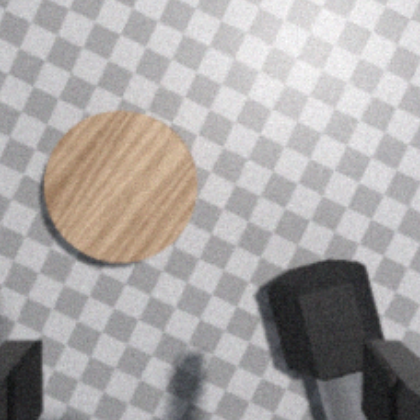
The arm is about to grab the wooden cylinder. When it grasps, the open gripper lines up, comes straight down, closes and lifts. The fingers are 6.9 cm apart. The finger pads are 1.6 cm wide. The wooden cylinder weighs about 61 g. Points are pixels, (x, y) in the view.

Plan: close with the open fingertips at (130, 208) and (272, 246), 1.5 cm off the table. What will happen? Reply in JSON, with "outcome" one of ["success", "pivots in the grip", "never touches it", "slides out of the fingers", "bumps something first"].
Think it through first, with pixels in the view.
Way in: a finger hits the wooden cylinder at (122, 227).
Answer: {"outcome": "bumps something first"}
